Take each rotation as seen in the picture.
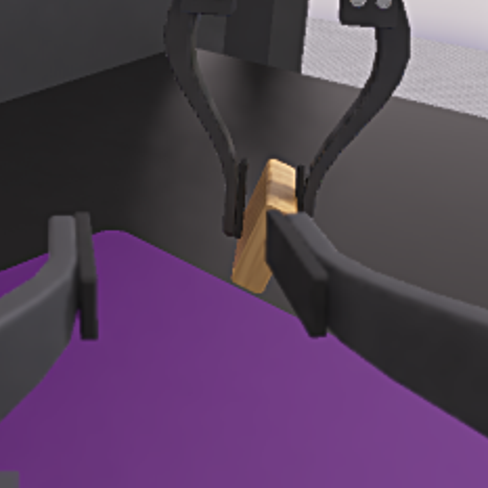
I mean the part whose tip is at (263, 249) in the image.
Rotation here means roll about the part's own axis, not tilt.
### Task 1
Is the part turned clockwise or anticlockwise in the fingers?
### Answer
Clockwise
